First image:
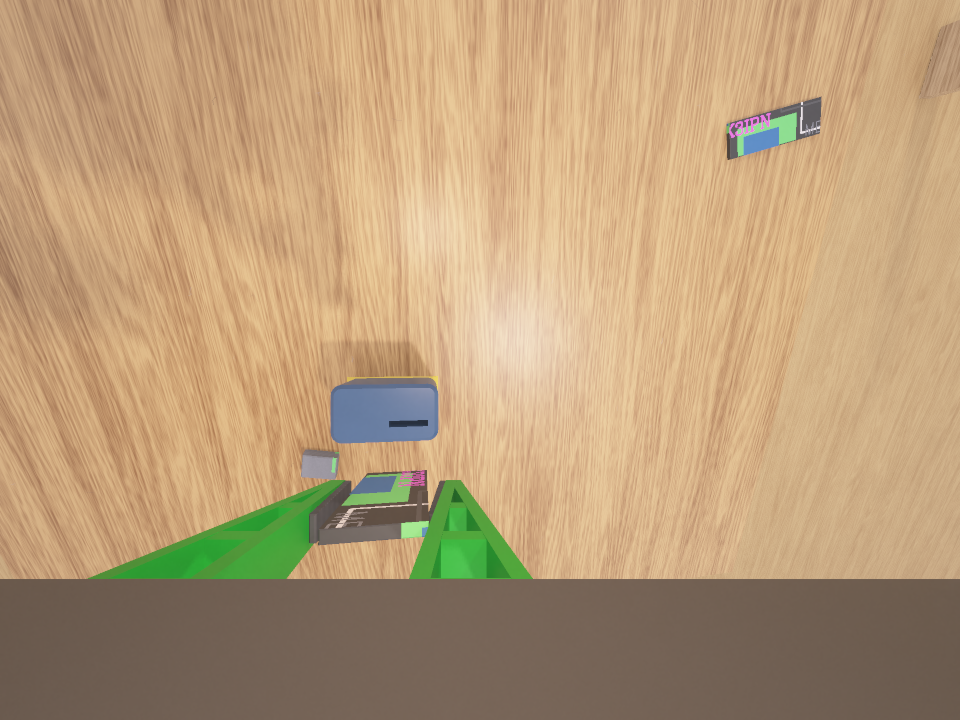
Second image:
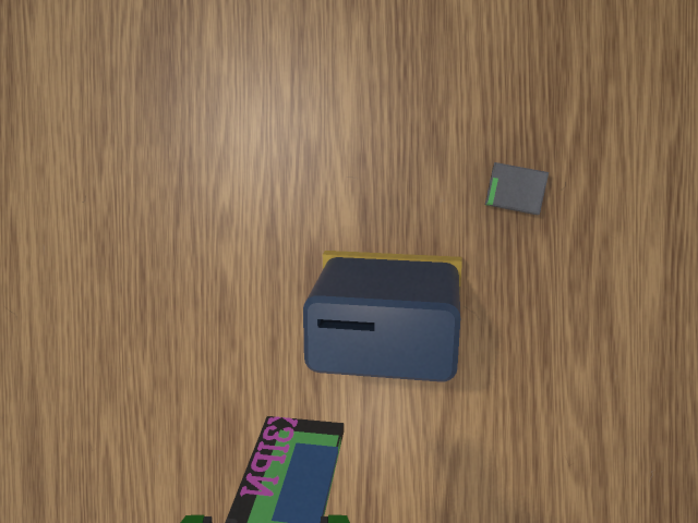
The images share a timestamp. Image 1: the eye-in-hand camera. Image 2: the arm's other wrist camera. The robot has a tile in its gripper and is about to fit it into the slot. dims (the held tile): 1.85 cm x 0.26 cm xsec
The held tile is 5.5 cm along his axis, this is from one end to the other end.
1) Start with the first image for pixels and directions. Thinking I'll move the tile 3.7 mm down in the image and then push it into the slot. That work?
Not yet. That move goes the wrong way. Tilt the tile's tail end 9° down in the image, pivoting on its tip. Shift the tile 3.7 mm up in the image. Then push it straight in.
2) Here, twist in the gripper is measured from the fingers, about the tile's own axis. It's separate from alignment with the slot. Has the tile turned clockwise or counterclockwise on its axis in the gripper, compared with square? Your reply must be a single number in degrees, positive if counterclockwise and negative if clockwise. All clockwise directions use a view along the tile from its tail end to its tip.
1
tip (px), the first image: [397, 475]
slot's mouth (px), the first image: [408, 423]
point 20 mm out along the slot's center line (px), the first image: [405, 432]
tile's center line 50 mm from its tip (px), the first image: [378, 523]
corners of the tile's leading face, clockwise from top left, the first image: [367, 472], [426, 469], [426, 478], [367, 481]
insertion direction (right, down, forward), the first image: [-0.15, -0.01, 0.99]
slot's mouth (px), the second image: [345, 325]
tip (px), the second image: [305, 423]
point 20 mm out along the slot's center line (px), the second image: [336, 352]
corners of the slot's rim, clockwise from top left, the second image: [317, 319], [374, 322], [374, 331], [317, 327]
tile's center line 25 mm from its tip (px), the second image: [279, 506]
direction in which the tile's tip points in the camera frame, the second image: [0.16, -0.47, 0.87]
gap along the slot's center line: 64.2 mm
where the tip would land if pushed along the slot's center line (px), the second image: [345, 314]
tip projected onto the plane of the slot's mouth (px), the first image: [408, 431]
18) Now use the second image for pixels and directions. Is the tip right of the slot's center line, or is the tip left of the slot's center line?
left
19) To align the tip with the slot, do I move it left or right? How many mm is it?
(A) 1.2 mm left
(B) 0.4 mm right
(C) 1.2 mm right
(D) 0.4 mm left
C
